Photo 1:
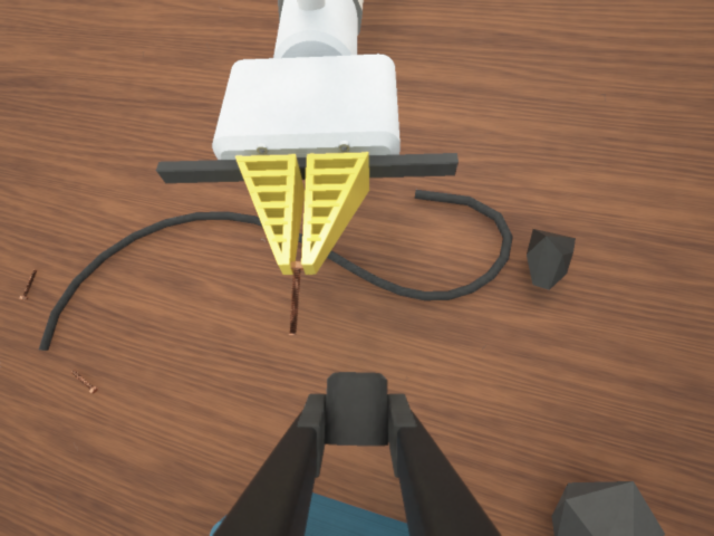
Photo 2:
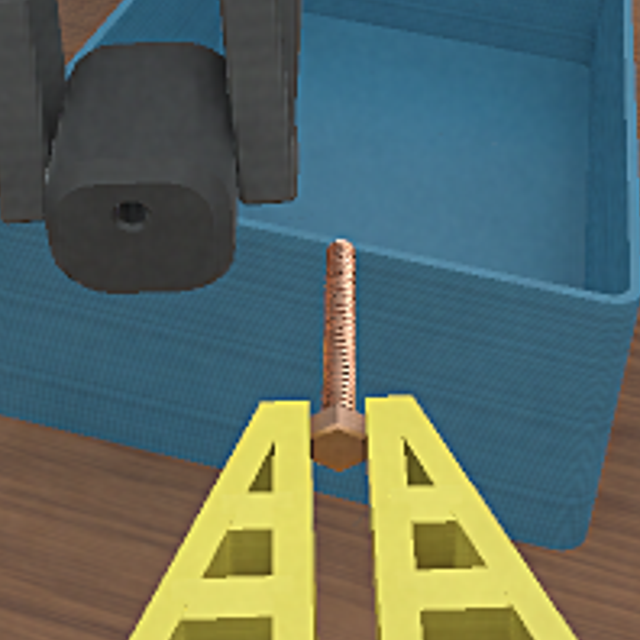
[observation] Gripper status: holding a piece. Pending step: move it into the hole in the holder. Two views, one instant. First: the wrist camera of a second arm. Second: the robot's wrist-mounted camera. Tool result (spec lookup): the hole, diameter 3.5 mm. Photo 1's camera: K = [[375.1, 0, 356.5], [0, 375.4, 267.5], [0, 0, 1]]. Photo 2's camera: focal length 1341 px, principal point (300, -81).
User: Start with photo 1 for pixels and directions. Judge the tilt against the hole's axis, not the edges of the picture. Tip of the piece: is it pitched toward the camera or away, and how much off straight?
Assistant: Away, 9°
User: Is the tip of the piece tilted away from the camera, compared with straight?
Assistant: Yes
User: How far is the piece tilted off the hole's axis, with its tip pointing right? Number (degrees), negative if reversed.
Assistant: 0
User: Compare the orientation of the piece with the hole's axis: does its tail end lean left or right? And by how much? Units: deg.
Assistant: 0°
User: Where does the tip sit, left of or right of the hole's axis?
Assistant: Left
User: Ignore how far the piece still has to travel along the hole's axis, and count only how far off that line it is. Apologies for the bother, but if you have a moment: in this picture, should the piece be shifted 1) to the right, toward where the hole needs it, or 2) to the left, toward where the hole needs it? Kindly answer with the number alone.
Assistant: 1
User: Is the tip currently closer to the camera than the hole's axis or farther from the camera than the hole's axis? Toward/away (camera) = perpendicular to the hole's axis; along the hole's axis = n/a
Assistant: Closer
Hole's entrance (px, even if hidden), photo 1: (358, 373)
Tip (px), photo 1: (292, 334)
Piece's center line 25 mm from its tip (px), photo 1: (297, 266)
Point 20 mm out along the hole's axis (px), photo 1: (359, 318)
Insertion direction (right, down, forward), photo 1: [-0.02, 0.93, -0.37]
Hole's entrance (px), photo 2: (131, 216)
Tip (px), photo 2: (341, 251)
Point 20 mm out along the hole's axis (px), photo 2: (109, 362)
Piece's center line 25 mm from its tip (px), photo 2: (338, 437)
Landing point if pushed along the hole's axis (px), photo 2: (338, 166)
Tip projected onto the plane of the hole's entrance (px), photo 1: (289, 370)
